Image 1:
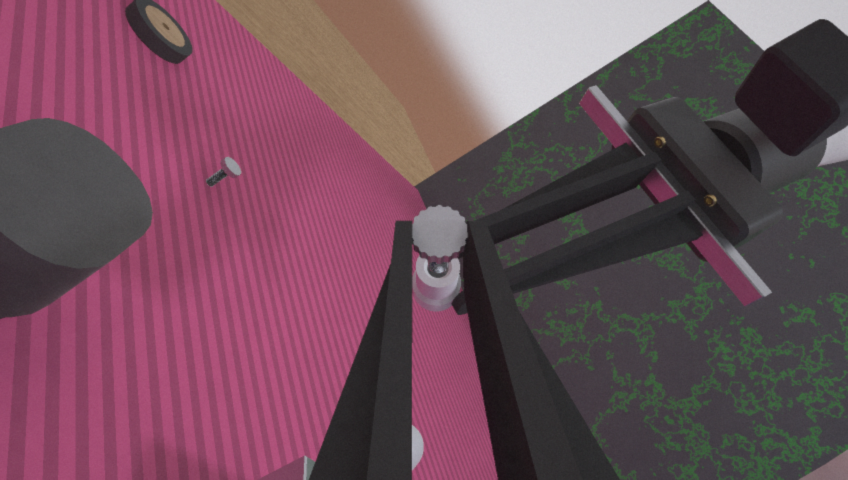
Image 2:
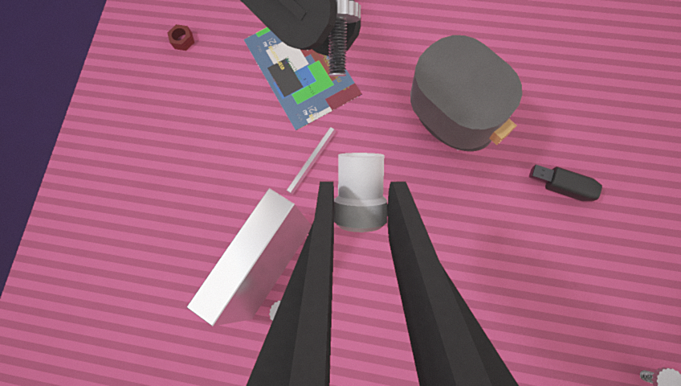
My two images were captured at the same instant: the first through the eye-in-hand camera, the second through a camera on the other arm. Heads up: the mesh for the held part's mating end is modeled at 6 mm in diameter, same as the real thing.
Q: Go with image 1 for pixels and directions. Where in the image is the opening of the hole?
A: (437, 266)
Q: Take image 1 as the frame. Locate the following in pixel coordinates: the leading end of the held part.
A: (438, 264)
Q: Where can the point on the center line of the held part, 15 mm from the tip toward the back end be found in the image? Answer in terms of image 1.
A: (438, 241)
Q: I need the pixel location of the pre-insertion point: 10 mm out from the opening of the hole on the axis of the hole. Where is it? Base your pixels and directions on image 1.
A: (438, 254)
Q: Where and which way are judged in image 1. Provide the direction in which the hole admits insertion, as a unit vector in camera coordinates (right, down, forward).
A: [-0.01, 0.42, 0.91]
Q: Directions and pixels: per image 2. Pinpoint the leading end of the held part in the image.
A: (337, 75)
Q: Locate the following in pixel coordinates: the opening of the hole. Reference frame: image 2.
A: (361, 154)
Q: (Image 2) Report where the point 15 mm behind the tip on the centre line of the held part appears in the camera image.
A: (337, 27)
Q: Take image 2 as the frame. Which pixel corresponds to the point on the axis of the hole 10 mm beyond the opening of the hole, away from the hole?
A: (361, 123)
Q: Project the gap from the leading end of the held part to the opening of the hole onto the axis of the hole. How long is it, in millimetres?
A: 25.3 mm
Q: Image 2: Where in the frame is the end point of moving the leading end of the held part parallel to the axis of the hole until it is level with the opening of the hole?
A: (337, 153)
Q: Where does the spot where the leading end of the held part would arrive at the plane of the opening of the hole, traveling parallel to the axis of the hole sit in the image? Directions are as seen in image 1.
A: (435, 293)
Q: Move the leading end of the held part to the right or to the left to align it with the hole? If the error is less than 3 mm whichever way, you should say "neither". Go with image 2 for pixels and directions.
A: Right
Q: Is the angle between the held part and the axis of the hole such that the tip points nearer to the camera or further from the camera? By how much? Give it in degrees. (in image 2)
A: Nearer, 1°
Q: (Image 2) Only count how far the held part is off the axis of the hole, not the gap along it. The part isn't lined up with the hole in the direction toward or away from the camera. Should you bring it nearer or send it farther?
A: Nearer
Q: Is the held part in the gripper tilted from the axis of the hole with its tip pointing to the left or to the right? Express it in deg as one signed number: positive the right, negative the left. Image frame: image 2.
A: -1
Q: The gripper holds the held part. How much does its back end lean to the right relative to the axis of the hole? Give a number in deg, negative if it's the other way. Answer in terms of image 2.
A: 1
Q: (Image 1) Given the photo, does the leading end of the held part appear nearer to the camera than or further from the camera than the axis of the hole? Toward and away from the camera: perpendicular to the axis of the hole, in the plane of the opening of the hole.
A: Nearer
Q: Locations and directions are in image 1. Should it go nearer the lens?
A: No
